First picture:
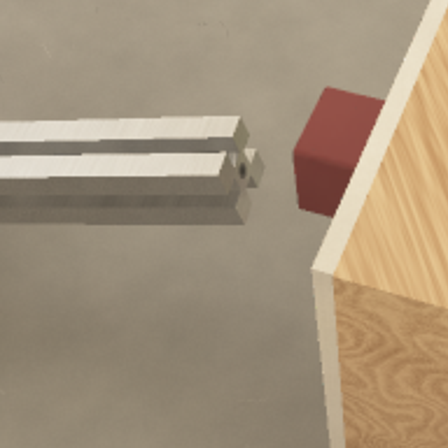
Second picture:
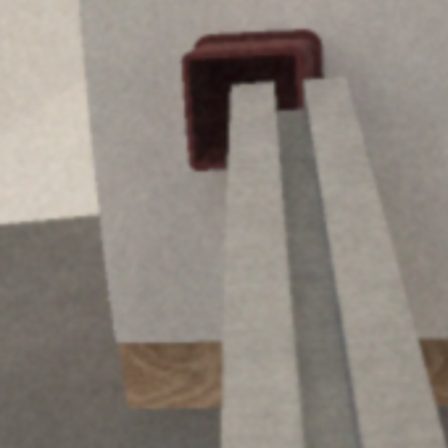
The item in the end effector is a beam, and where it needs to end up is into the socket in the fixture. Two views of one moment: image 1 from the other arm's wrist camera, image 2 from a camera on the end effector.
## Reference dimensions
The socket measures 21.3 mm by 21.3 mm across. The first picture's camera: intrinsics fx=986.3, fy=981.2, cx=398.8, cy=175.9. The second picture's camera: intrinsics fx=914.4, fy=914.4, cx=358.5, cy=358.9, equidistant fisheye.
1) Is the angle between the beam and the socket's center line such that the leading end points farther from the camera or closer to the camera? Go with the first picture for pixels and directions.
closer
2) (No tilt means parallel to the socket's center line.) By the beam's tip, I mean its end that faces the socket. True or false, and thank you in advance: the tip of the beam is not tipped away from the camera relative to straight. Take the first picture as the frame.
True
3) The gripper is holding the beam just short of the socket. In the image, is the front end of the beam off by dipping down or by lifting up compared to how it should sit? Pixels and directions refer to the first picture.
up
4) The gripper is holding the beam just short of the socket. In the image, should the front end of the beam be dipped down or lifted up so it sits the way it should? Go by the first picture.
down
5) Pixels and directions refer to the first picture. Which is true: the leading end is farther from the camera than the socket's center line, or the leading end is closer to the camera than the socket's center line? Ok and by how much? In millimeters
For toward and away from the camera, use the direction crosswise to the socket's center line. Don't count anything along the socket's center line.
closer, 4.4 mm
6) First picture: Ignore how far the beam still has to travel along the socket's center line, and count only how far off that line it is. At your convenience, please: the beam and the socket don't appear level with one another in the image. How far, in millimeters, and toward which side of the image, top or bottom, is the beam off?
Toward the bottom, 10.2 mm
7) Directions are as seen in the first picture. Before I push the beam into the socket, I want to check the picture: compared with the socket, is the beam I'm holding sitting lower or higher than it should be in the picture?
lower
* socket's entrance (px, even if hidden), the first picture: (312, 147)
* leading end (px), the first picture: (242, 170)
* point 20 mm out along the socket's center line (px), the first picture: (240, 129)
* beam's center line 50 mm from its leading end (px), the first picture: (72, 172)
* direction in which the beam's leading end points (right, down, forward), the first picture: [0.96, -0.01, -0.28]
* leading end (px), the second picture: (291, 132)
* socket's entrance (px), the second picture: (244, 109)
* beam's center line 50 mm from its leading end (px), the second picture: (308, 281)
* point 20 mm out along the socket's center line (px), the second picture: (226, 126)
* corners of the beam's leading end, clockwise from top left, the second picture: (231, 85), (345, 77), (348, 178), (240, 186)
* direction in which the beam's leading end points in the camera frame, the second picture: [-0.11, -0.61, 0.79]
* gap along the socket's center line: 15.0 mm
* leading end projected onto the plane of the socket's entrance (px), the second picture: (299, 119)
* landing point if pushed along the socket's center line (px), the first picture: (297, 185)
